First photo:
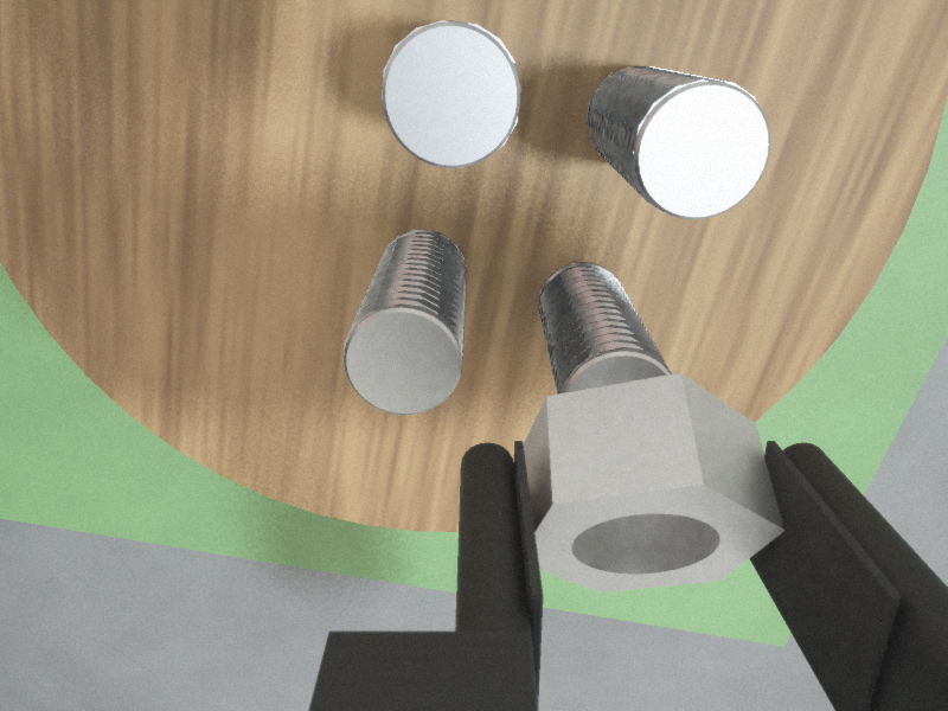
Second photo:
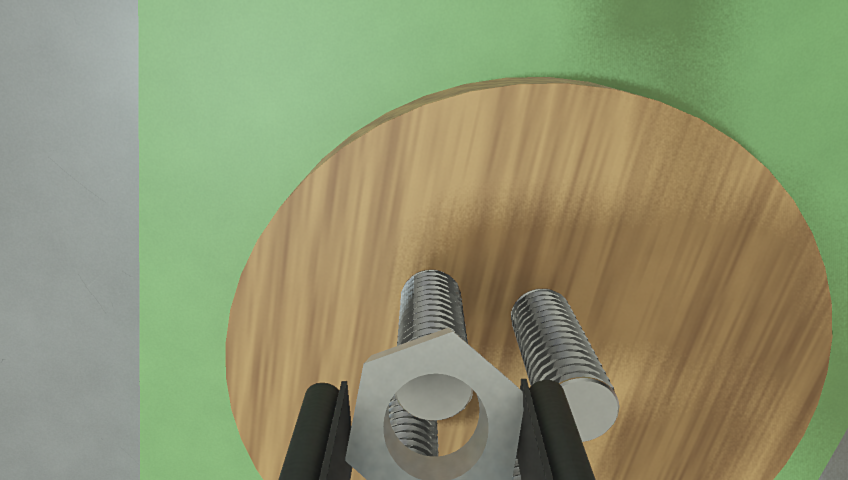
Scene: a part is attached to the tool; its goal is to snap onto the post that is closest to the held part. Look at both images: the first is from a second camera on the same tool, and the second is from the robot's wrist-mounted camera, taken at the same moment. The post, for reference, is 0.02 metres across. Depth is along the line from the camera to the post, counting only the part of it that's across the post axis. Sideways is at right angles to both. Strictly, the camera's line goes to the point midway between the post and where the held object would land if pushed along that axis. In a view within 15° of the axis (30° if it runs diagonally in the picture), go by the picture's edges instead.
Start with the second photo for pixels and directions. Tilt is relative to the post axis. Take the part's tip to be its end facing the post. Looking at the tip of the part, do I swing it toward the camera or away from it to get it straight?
Toward

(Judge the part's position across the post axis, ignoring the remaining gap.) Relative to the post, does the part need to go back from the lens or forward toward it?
Back from the lens, 1.4 mm.

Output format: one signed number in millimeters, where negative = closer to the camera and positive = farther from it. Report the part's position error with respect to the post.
-1.4

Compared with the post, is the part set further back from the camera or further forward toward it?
Further forward
